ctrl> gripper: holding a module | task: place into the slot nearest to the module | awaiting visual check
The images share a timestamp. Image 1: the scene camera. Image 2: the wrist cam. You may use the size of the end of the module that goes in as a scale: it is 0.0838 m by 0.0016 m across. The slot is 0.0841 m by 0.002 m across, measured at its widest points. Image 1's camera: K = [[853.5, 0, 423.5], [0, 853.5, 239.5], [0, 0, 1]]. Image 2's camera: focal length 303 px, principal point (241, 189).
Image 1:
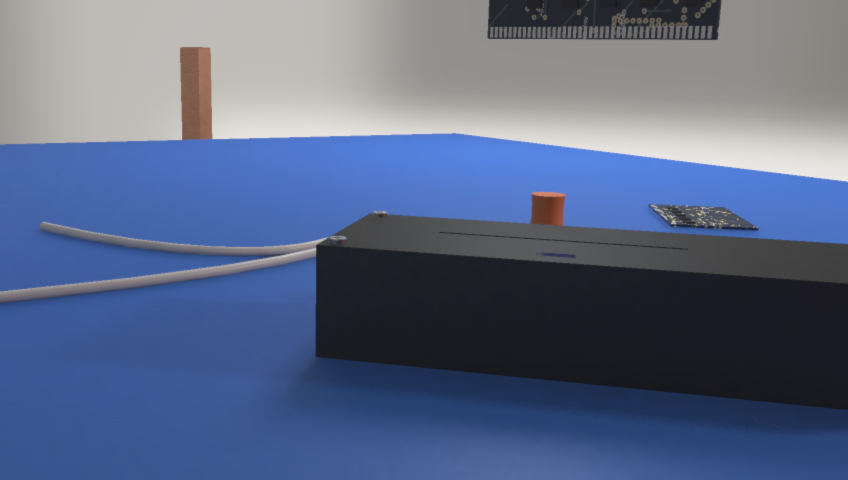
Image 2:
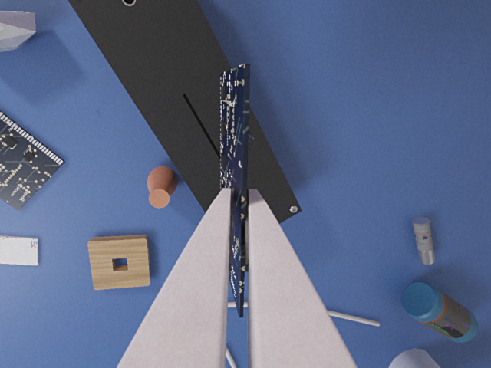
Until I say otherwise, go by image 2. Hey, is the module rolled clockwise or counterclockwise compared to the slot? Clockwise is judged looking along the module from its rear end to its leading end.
clockwise
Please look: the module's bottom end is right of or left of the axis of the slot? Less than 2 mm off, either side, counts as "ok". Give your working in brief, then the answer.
Leading end at (222, 167), slot at (216, 150)
Gap along the axis ≈ 67.2 mm
Pushed straight in, it lands at (210, 143)
Its miss has a component of 5.4 px left
Scale that way ≈ 1.45 px/mm
Offset = 5.4 / 1.45 = 3.7 mm
=> left
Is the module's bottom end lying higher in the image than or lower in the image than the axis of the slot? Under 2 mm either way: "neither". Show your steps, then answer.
Leading end at (222, 167), slot at (216, 150)
Gap along the axis ≈ 67.2 mm
Pushed straight in, it lands at (210, 143)
Its miss has a component of 7.2 px up in the image
Scale that way ≈ 1.44 px/mm
Offset = 7.2 / 1.44 = 5.0 mm
=> higher
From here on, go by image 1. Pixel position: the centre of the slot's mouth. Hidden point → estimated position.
(560, 240)
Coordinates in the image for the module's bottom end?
(591, 39)
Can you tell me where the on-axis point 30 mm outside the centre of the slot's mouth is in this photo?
(565, 152)
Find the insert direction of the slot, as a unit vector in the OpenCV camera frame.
[-0.03, 0.98, 0.20]
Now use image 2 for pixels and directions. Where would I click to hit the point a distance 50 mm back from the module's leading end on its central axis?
(241, 203)
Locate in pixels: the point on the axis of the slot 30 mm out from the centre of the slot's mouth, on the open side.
(221, 159)
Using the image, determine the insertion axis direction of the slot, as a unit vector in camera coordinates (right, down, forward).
[-0.18, -0.31, 0.93]
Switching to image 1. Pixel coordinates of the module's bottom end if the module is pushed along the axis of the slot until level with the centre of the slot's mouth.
(578, 241)
